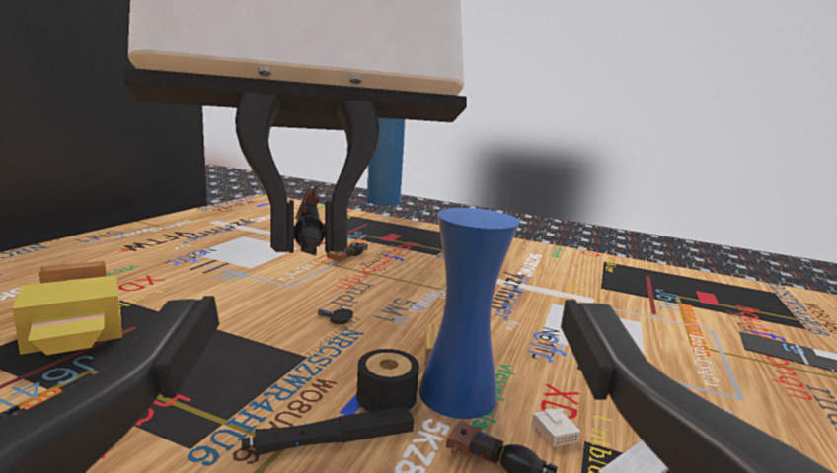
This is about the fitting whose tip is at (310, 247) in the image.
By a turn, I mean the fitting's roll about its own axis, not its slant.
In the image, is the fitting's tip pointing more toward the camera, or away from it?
toward

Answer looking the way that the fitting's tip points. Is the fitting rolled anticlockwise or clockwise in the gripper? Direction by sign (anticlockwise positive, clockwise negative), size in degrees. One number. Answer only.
19
